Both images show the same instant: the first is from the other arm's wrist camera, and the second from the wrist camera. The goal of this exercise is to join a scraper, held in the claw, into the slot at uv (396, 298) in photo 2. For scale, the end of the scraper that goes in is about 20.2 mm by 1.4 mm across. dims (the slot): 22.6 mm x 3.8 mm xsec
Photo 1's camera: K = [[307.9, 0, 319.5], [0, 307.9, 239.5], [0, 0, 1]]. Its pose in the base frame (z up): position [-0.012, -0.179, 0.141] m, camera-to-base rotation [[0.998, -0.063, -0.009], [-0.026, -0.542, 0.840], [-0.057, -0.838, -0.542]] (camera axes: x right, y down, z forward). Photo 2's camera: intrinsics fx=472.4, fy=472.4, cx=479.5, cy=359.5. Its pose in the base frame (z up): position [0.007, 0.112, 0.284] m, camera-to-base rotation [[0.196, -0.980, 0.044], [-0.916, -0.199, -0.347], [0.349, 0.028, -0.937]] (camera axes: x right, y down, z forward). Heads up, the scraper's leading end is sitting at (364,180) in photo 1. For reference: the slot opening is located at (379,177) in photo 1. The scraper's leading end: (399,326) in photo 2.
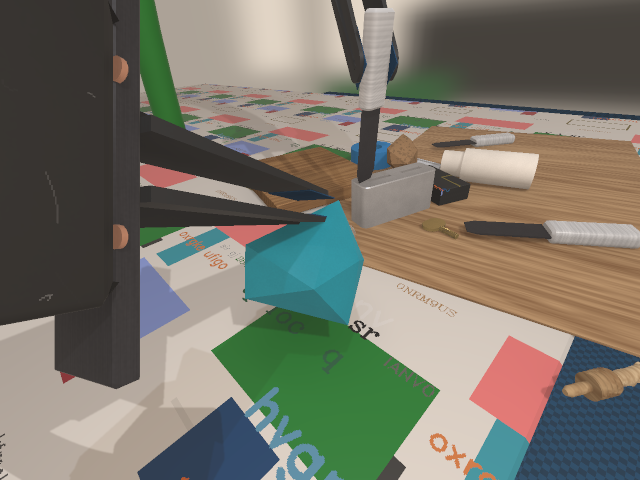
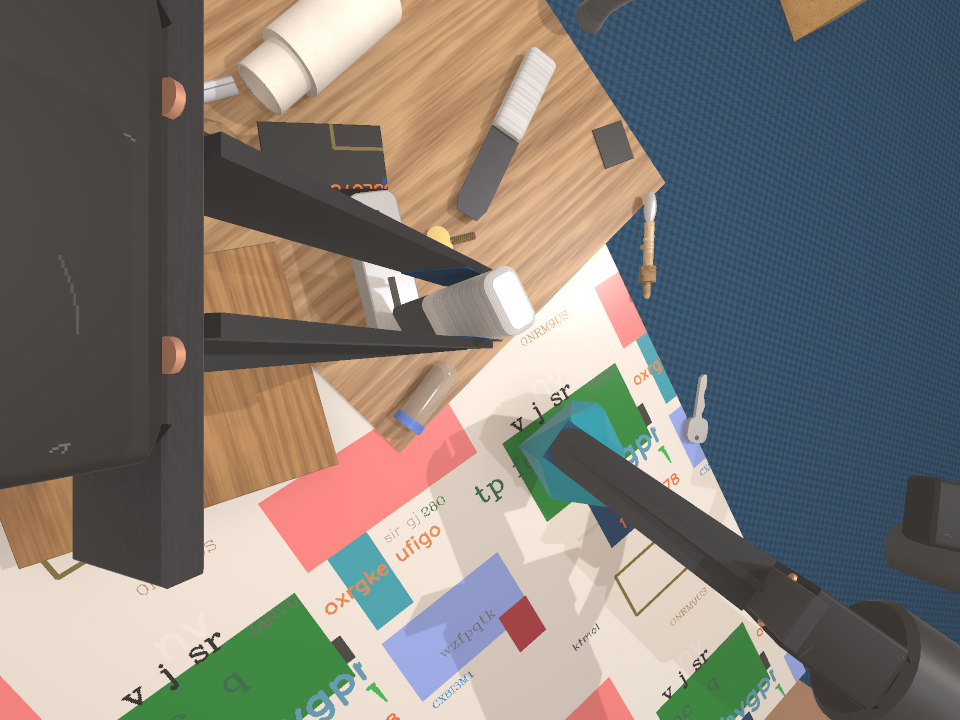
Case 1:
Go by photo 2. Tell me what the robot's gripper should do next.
Swing the scraper's rear end 5.5° left, pivoting on its tip. Roll it 16.0° clockwise, as seen from its rear end. Shift the scraper 1.9 mm left and 14.2 mm up in the image. Then guide it straight in.
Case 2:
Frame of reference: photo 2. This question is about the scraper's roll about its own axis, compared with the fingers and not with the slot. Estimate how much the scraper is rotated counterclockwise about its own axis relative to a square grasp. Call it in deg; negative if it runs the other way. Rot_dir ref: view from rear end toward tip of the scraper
29.8
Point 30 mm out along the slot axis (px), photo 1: (381,142)
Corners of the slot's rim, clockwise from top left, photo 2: (387,277), (394,276), (404,319), (397,320)
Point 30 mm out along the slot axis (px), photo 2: (407,292)
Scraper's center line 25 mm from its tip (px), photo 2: (415,322)
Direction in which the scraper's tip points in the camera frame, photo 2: [-0.44, 0.00, 0.90]
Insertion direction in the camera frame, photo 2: [-0.35, -0.03, 0.94]
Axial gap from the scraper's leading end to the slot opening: 0.4 mm
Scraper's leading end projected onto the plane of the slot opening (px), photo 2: (399,326)
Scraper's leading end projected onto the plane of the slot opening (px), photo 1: (364,181)
